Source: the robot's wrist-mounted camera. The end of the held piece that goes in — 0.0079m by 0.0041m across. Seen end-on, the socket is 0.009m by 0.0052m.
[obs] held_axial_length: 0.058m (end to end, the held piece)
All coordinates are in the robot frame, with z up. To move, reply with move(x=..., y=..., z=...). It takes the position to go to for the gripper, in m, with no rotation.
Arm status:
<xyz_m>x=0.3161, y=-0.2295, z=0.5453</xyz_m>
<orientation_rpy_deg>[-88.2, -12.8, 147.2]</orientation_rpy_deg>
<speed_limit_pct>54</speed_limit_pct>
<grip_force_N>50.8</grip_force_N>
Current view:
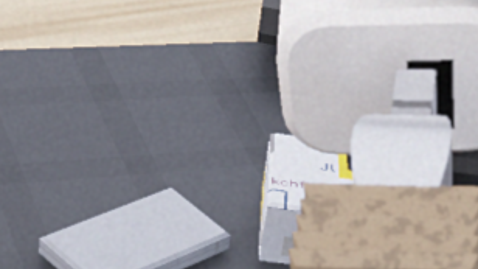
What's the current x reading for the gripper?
0.3161 m
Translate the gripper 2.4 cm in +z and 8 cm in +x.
move(x=0.3961, y=-0.2295, z=0.5693)
